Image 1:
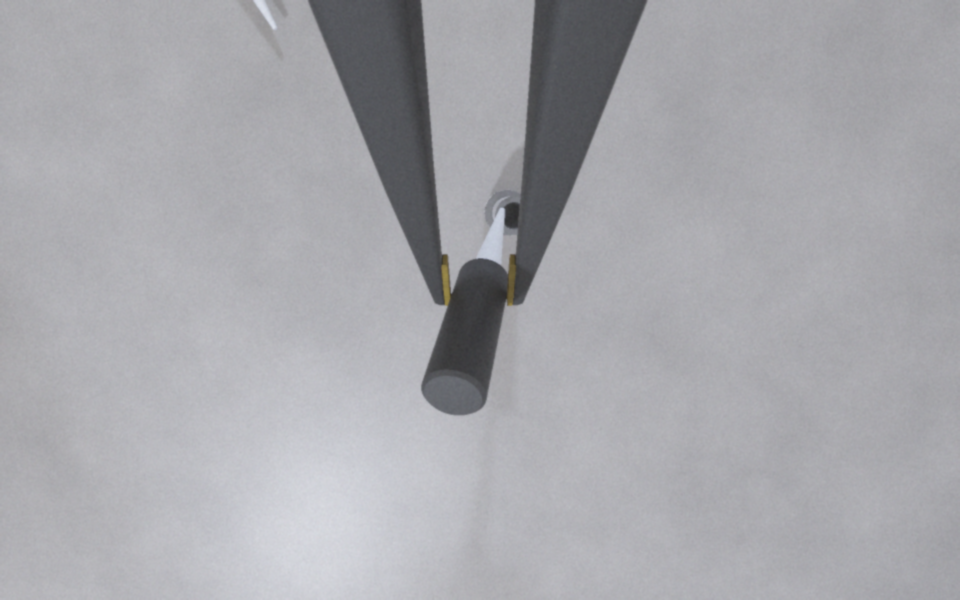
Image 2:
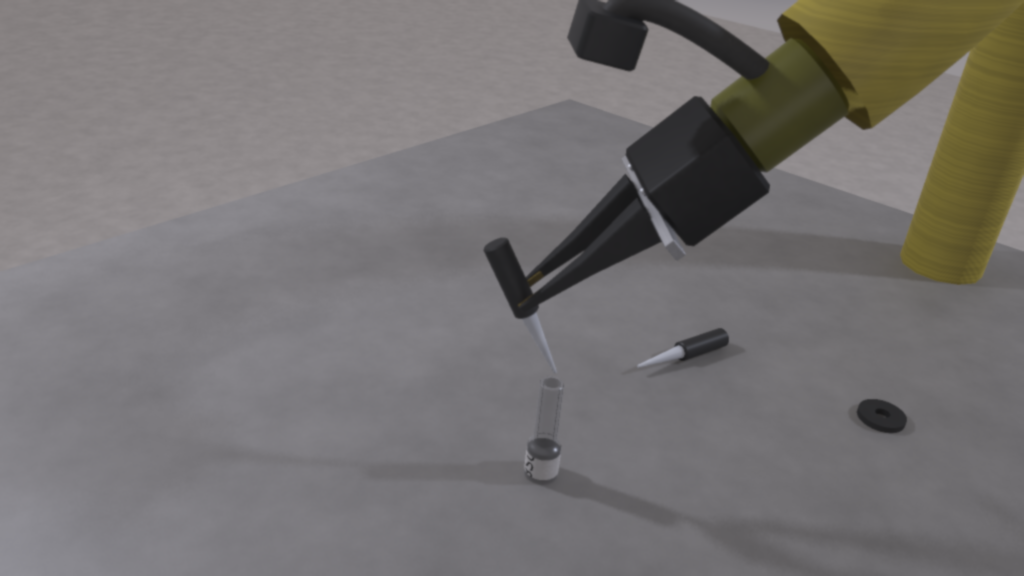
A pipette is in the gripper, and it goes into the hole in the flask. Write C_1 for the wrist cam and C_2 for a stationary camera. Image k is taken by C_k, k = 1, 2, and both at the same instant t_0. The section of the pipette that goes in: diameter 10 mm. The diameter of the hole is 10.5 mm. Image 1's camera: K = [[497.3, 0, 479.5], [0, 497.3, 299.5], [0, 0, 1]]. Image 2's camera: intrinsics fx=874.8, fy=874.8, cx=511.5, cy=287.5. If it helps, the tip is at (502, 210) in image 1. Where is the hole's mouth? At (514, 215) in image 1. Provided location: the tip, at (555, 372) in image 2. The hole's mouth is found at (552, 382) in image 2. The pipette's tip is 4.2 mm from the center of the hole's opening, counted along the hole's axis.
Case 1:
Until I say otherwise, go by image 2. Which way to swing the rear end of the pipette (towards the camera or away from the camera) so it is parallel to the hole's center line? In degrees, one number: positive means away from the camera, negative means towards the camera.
-5
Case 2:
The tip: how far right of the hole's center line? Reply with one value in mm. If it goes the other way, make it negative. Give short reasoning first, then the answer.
Tip at (555, 372), hole at (552, 382)
Gap along the axis ≈ 4.2 mm
Pushed straight in, it lands at (554, 378)
Its miss has a component of 2.0 px right
Scale that way ≈ 1.64 px/mm
Offset = 2.0 / 1.64 = 1.2 mm
=> 1.2
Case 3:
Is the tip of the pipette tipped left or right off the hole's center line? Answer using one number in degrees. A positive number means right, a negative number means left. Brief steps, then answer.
Tip at (555, 372)
50 mm back along its center line: (523, 303)
If it were straight, that would be at (564, 302)
The difference has a component of 40.8 px left
At about 1.7 px/mm, that's 40.8 / 1.7 = 24.0 mm
Its rear end leans asin(24.0 / 50) = 29° that way, so its tip points right
=> 29
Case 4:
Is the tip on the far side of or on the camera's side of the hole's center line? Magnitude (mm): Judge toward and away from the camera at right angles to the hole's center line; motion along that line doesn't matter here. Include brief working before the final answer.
Tip at (555, 372), hole at (552, 382)
Gap along the axis ≈ 4.2 mm
Pushed straight in, it lands at (554, 378)
Its miss has a component of 5.1 px away from the camera
Scale that way ≈ 0.96 px/mm
Offset = 5.1 / 0.96 = 5.3 mm
=> Far side, 5.3 mm
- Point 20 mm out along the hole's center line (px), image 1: (518, 217)
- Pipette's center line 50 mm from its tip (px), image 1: (480, 290)
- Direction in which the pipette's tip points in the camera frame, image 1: [0.16, -0.62, 0.77]
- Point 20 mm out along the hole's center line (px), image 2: (555, 355)
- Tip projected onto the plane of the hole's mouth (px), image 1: (501, 209)
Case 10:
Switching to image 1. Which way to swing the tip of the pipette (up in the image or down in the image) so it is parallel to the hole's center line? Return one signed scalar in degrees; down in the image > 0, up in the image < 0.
27
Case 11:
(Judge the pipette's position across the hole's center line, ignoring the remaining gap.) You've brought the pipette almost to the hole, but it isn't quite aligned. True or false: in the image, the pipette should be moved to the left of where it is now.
False
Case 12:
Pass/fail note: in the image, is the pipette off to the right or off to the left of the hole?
Off to the left
